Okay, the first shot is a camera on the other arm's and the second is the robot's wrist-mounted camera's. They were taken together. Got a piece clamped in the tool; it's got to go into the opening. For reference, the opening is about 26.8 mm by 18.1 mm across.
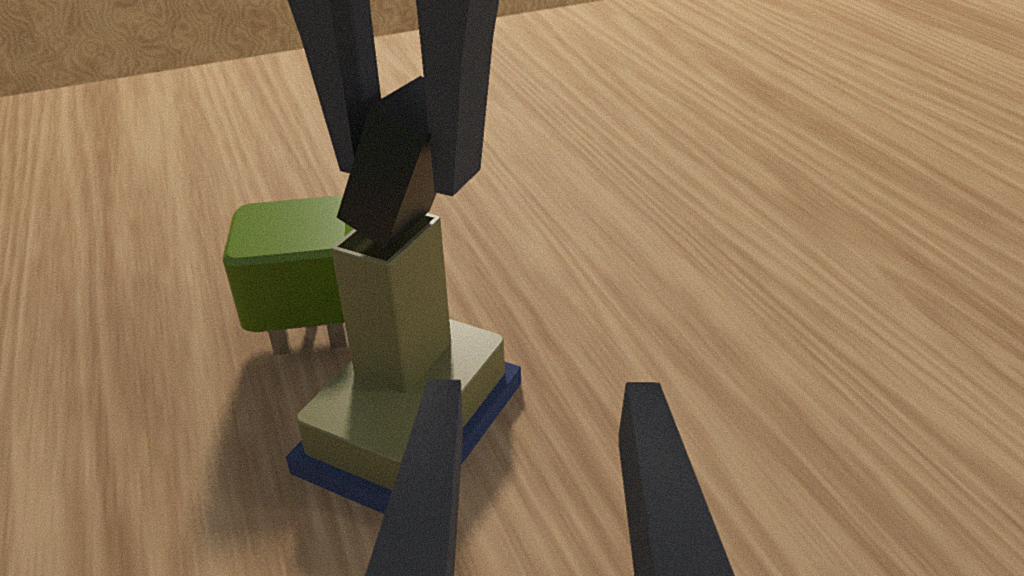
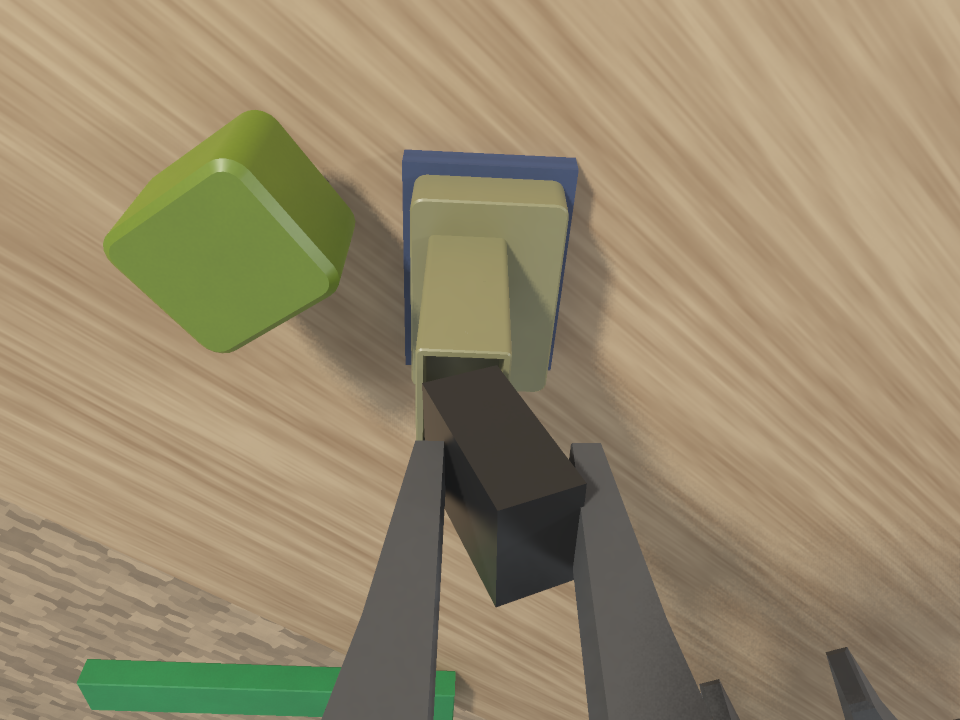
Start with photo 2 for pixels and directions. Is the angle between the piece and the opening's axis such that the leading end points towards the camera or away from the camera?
away
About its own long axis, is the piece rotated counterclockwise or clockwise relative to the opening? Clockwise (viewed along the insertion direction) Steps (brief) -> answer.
Across its leading end, its midline runs from (424, 430) to (496, 411)
Matched to the opening, that would run from (424, 429) to (496, 412)
So it's rolled about 2° counterclockwise
Final answer: counterclockwise
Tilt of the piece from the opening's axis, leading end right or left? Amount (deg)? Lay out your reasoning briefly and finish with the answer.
Leading end at (460, 421)
30 mm back along its center line: (516, 511)
If it were straight, that would be at (457, 527)
The difference has a component of 59.3 px right
At about 5.12 px/mm, that's 59.3 / 5.12 = 11.6 mm
Its rear end leans asin(11.6 / 30) = 23° that way, so its leading end points left
Final answer: left, 23 deg
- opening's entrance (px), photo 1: (387, 231)
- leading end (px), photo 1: (384, 214)
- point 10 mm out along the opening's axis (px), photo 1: (383, 203)
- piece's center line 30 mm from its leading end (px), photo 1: (412, 135)
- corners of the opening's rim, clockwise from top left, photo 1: (336, 246), (387, 205), (434, 217), (386, 261)
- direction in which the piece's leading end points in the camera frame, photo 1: [-0.36, 0.69, 0.63]
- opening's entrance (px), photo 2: (461, 402)
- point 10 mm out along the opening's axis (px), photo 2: (460, 432)
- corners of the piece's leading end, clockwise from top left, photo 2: (421, 383), (497, 365), (495, 454), (426, 474)
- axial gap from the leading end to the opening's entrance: 6.3 mm
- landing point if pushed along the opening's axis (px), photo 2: (461, 402)
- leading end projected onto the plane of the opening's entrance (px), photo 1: (386, 231)
